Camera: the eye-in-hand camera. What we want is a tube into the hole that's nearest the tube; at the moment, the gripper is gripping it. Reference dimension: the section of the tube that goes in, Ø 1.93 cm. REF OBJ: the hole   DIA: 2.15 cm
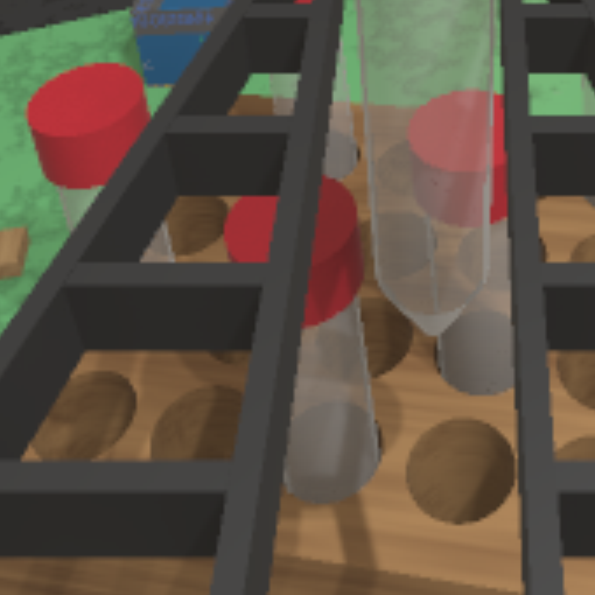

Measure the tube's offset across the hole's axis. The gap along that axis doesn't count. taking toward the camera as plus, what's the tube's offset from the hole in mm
+1 mm
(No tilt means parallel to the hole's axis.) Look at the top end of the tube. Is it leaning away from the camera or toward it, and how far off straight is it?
Toward the camera, 8 degrees
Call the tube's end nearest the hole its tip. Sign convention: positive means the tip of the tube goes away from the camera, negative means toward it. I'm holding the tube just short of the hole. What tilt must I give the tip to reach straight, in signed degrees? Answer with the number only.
-8
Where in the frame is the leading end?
[433, 323]
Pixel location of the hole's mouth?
[461, 468]
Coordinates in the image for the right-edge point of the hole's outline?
[515, 461]
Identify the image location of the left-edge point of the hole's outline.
[405, 475]
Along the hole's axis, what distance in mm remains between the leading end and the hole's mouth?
42 mm
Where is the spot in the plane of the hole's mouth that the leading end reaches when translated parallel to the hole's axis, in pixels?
[448, 476]
